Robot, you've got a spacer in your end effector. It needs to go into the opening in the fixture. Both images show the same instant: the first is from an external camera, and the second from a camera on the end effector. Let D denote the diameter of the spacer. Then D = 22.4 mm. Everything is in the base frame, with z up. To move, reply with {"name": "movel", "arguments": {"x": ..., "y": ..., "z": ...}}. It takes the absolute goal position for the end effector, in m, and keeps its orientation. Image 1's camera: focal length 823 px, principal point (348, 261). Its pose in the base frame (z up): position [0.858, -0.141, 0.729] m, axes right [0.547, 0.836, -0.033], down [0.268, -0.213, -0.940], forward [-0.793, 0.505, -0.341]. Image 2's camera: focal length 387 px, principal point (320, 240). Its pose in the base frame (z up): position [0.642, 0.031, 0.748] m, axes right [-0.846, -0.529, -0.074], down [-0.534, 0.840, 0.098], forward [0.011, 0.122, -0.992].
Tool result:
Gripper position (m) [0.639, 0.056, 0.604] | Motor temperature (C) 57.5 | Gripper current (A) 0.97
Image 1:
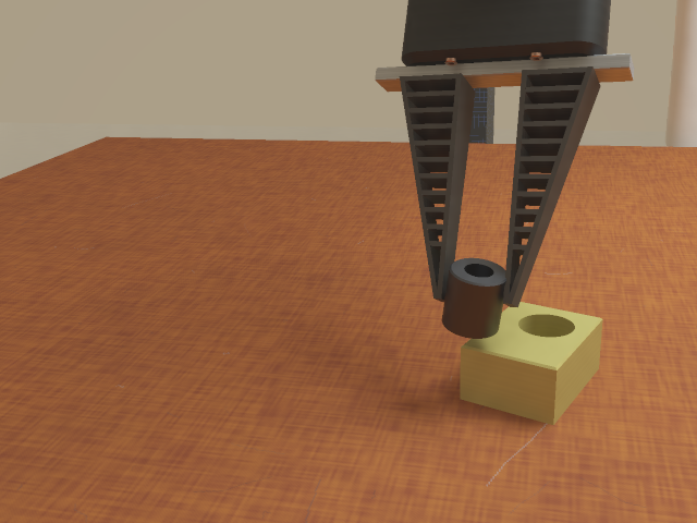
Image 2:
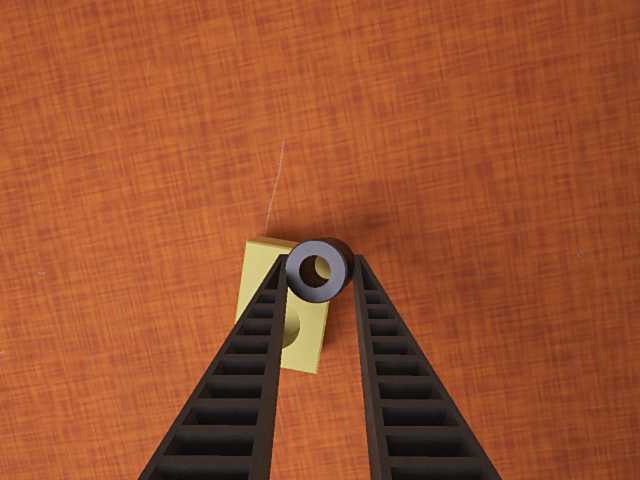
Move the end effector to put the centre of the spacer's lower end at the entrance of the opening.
{"name": "movel", "arguments": {"x": 0.645, "y": 0.092, "z": 0.595}}

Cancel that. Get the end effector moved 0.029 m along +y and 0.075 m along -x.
{"name": "movel", "arguments": {"x": 0.564, "y": 0.085, "z": 0.604}}
